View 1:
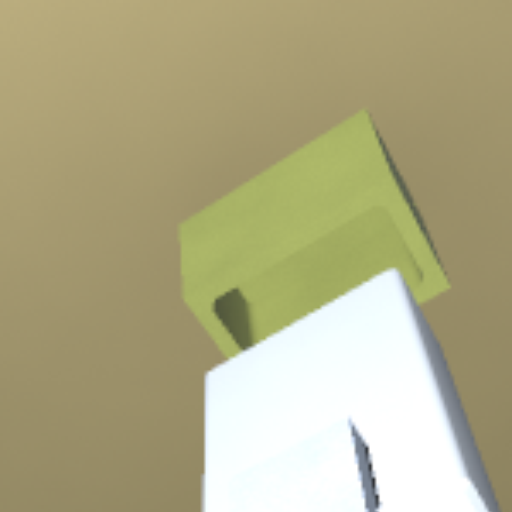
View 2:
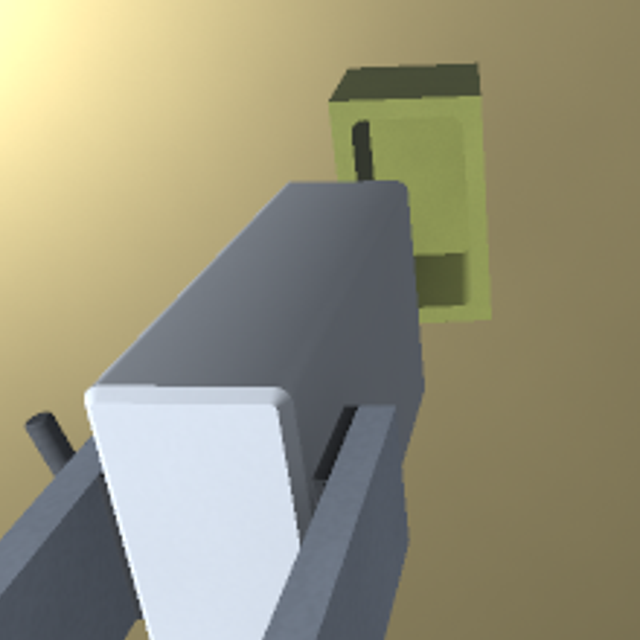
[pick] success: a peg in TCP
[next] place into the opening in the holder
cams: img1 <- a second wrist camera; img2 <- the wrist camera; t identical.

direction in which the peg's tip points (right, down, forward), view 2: [0.05, -0.42, 0.91]
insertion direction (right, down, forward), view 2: [-0.06, -0.43, 0.90]

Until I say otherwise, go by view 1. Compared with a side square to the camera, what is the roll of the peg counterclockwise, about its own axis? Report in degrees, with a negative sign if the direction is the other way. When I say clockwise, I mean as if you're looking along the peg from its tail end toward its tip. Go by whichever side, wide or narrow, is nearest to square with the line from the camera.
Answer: 20
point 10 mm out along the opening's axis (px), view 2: x=412, y=236
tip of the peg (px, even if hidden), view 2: x=358, y=291

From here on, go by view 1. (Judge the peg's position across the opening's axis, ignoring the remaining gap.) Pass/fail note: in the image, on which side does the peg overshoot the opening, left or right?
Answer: Left
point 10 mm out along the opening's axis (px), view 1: x=323, y=319
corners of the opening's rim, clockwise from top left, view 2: x=349, y=120, x=462, y=115, x=473, y=305, x=371, y=310
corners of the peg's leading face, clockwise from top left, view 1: x=210, y=374, x=392, y=271, x=435, y=350, x=259, y=443
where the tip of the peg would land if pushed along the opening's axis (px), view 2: x=377, y=218
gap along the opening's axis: 34.0 mm
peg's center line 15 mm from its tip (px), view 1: x=329, y=406

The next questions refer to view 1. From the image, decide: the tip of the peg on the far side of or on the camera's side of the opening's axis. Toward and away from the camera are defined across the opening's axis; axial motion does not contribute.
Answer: camera's side

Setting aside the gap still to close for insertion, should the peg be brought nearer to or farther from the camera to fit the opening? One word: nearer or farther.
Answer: farther
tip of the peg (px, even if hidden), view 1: x=322, y=362

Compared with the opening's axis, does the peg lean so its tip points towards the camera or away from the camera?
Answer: away
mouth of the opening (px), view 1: x=317, y=293

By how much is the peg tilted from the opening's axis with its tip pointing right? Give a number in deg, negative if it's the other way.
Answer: 1
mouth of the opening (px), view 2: x=414, y=217
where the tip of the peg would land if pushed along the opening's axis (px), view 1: x=301, y=265
